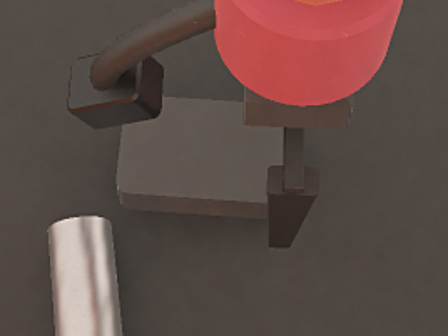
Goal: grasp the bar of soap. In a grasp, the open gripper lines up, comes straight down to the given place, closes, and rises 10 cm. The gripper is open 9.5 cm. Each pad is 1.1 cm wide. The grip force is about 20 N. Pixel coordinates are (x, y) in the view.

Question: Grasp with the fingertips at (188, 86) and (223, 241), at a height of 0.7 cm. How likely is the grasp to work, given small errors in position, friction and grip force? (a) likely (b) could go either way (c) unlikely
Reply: a
